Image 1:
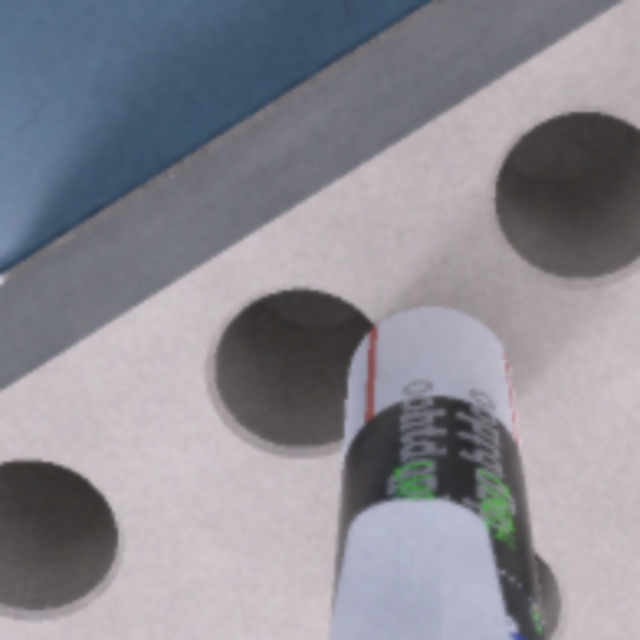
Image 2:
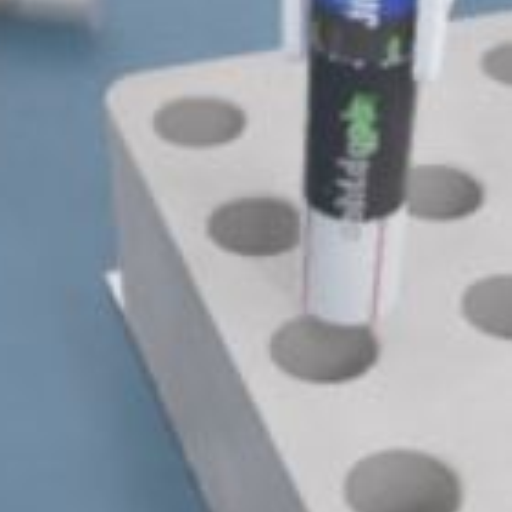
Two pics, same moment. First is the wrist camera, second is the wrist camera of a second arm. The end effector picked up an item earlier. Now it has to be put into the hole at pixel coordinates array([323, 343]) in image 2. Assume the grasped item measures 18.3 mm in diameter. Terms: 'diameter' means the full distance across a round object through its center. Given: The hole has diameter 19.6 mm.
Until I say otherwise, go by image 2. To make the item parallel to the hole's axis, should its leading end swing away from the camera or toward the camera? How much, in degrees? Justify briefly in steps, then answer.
If it were straight, the item would be seen about 52° from end-on
It's seen about 52° from end-on
Its rear end leans 52 - 52 = 0°
Answer: 0 deg

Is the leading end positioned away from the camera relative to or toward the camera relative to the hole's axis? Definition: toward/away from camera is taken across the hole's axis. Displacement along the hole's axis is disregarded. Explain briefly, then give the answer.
Image 2: leading end at (346, 294), hole at (323, 343)
Image 1: leading end at (430, 380), hole at (301, 373)
Let g be the gap along the axis, d the offset away from image 2's camera, and s the offset to the right in image 2
s ≈ 3.5 mm
In image 2 it looks 9.2 mm out along the axis: 0.77 g + 0.64 d - 0.01 s = 9.2
In image 1 it looks 14.4 mm across the axis (right is positive): 0.95 d + 0.32 s = 14.4
Solving: g = 0.4 mm, d = 14.0 mm
Answer: away

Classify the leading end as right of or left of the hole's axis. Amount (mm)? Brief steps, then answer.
Leading end at (346, 294), hole at (323, 343)
Gap along the axis ≈ 0.2 mm
Pushed straight in, it lands at (346, 295)
Its miss has a component of 19.3 px right
Scale that way ≈ 5.51 px/mm
Offset = 19.3 / 5.51 = 3.5 mm
Answer: 3.5 mm right

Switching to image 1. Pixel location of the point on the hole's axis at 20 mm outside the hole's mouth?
(289, 459)

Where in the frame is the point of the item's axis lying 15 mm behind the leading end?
(432, 444)

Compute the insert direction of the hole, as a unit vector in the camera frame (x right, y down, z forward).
[-0.08, -0.31, 0.95]

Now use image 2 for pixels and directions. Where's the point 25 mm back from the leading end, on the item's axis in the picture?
(355, 176)

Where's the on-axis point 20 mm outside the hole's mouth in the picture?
(328, 250)

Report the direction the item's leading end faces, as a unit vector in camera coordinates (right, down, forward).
[-0.04, 0.62, 0.79]

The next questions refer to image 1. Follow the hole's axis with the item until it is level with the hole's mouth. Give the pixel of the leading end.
(430, 379)

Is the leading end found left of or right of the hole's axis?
right
